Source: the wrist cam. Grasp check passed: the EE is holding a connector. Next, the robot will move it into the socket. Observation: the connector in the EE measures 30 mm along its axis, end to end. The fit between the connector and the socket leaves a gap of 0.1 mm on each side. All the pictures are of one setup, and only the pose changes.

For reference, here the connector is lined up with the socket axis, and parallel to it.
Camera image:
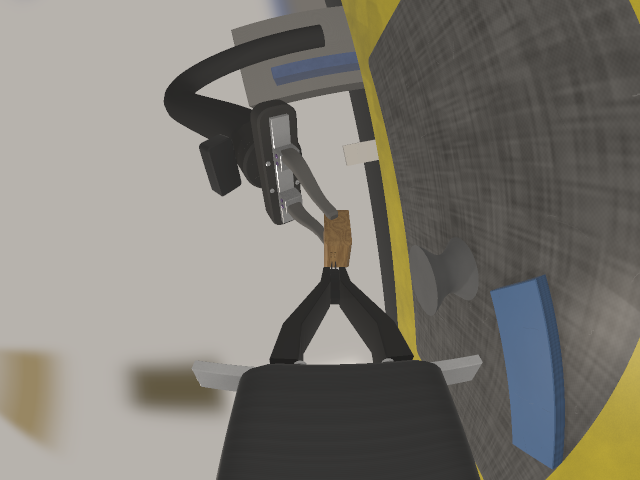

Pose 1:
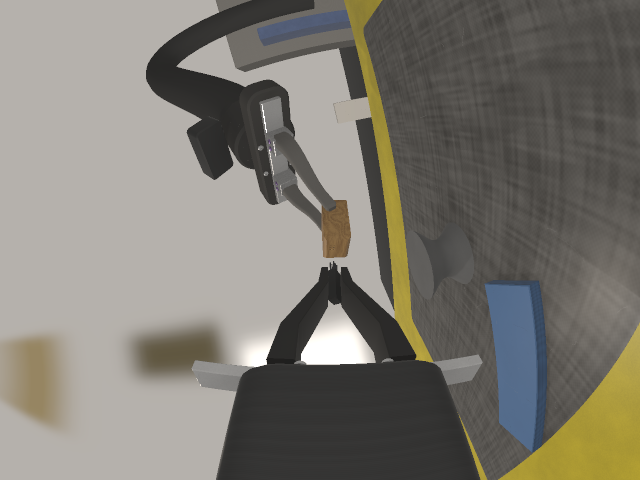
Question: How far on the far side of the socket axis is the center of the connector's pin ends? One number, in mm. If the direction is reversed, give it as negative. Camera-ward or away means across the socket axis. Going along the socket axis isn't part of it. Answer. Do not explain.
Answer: 0.1
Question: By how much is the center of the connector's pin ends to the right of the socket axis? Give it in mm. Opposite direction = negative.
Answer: 0.0

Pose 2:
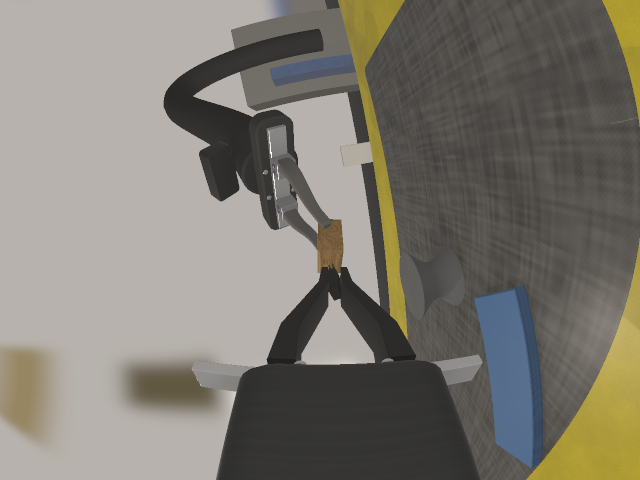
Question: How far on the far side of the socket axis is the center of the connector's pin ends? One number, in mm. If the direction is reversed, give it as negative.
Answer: -8.9
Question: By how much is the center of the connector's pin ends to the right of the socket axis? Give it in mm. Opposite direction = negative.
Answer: 4.7

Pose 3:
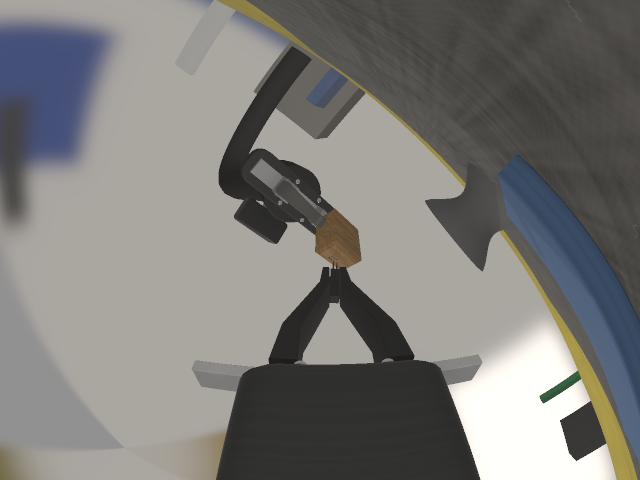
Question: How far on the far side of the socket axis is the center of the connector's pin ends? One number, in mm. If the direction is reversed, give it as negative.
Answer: 1.5
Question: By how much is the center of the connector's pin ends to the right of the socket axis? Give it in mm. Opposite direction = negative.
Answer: 1.3

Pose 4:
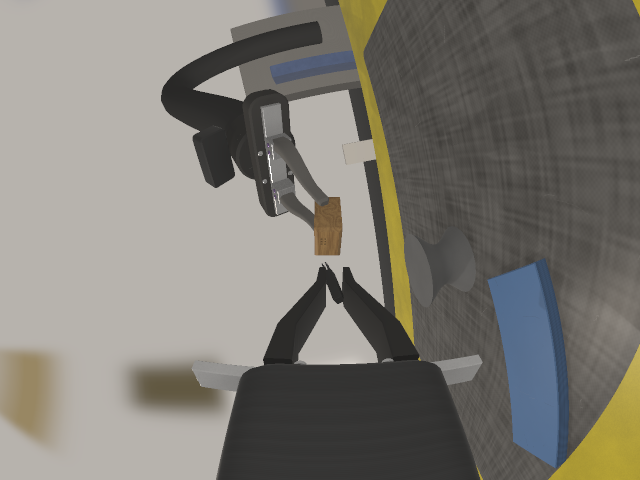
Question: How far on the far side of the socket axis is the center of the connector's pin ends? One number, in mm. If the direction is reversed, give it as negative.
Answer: 10.2
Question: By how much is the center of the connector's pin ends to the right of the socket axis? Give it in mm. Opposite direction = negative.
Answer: 1.0

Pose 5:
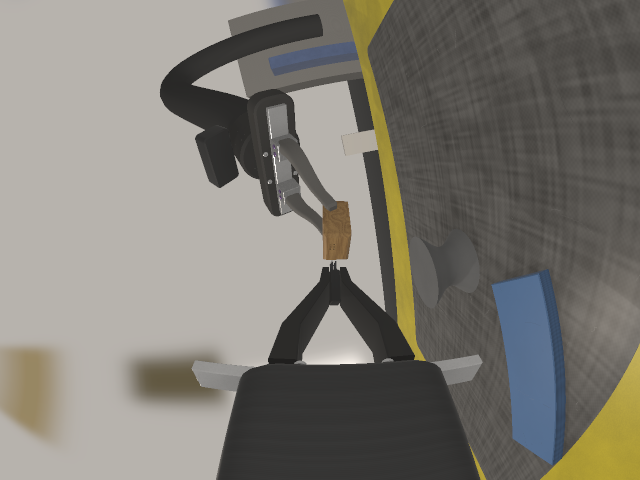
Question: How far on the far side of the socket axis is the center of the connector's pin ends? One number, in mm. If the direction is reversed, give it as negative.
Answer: 4.2

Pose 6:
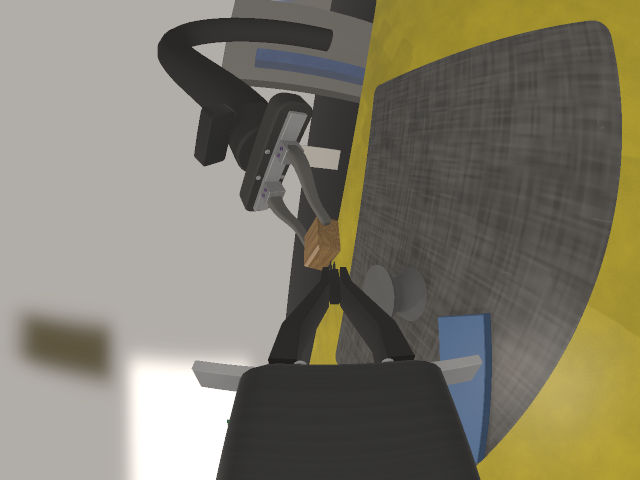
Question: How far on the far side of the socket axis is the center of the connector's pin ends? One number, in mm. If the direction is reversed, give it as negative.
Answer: -15.0
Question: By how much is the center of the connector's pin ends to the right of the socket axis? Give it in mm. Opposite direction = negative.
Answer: 9.0

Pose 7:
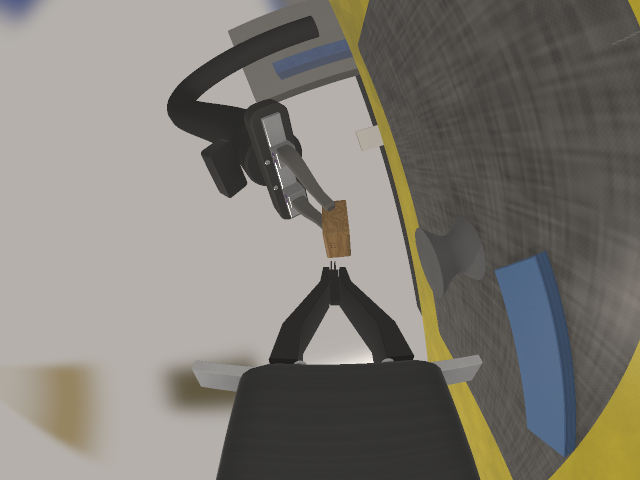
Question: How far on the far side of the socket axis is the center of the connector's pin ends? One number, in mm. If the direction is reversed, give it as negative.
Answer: -1.1
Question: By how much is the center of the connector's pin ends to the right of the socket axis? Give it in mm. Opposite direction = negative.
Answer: -0.7
